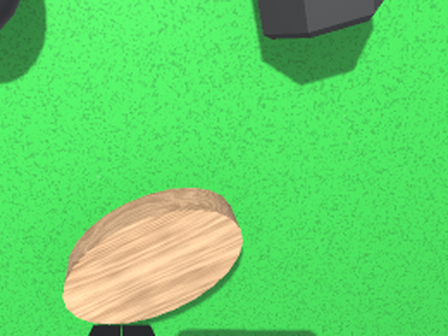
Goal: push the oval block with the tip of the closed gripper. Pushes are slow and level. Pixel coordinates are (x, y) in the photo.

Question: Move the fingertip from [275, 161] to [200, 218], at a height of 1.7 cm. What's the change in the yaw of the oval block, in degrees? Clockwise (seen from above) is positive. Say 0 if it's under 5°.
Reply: 0
